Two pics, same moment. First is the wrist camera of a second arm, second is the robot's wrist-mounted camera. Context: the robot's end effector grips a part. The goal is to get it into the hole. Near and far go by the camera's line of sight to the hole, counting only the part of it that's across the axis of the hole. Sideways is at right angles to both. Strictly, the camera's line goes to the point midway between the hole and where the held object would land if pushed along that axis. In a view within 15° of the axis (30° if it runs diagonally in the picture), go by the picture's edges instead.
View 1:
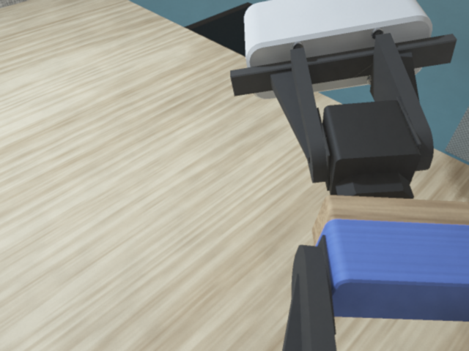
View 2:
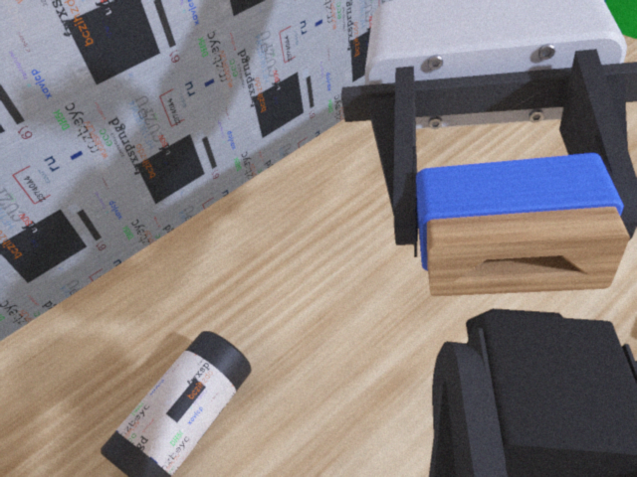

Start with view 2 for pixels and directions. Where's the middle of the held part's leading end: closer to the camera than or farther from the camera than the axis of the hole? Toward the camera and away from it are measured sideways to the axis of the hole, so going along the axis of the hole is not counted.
farther
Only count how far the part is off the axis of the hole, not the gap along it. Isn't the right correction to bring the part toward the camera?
Yes
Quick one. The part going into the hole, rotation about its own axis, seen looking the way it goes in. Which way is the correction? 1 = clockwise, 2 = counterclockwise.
2
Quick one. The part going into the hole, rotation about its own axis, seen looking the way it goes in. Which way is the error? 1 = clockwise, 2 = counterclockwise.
1
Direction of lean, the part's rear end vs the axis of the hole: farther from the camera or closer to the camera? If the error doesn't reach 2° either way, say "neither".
neither
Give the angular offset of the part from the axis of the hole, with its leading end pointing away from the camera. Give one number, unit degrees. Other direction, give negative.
1
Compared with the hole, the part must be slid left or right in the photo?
Right
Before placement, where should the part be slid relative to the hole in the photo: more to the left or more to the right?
It should be slid more to the right.
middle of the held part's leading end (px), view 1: [378, 196]
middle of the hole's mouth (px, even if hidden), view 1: [386, 217]
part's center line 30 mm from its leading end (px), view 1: [359, 133]
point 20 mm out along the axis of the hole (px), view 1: [371, 169]
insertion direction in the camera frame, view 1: [-0.01, 0.76, -0.65]
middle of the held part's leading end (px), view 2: [522, 316]
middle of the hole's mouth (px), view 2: [521, 268]
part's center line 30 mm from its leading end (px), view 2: [555, 448]
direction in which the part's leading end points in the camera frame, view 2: [0.08, -0.73, 0.68]
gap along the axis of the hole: 11.2 mm
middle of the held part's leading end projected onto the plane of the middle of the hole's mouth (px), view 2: [513, 278]
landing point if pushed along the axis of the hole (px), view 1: [387, 224]
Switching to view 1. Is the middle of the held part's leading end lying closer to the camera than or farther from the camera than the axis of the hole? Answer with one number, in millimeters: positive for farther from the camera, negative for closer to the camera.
3.8
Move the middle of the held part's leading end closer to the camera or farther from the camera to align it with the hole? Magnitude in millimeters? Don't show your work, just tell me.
closer, 3.8 mm
